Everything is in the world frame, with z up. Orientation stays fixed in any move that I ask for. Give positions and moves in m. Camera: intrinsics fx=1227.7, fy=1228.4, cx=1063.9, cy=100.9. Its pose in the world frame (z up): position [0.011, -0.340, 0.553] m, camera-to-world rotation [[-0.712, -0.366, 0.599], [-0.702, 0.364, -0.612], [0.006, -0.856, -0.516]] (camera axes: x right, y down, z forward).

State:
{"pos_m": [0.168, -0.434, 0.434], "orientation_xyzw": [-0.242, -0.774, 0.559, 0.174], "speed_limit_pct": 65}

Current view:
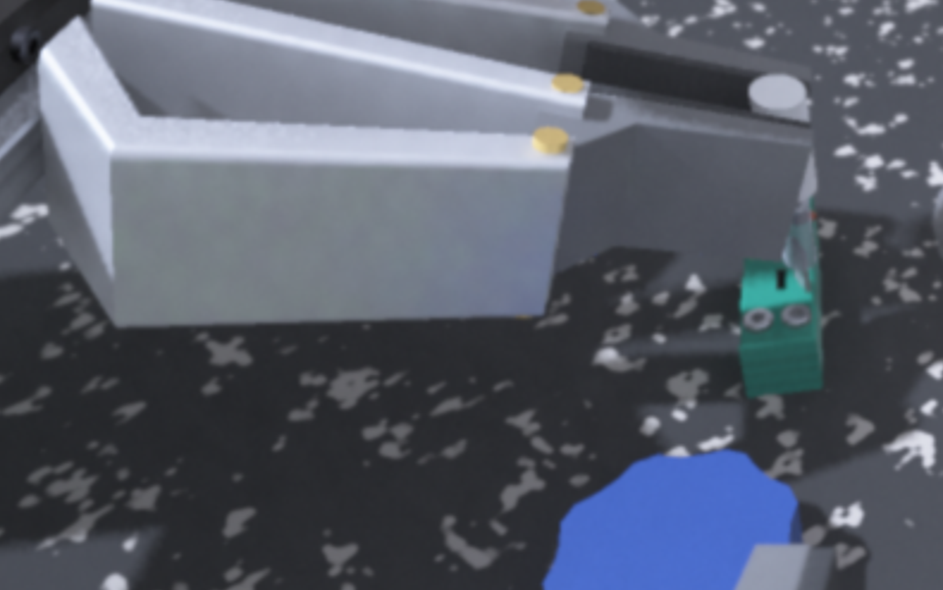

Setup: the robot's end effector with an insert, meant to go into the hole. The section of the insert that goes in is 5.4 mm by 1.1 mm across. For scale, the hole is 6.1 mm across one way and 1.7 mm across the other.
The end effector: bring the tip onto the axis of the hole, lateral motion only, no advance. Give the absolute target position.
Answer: [0.174, -0.433, 0.434]
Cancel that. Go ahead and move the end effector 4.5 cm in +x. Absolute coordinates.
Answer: [0.213, -0.434, 0.434]
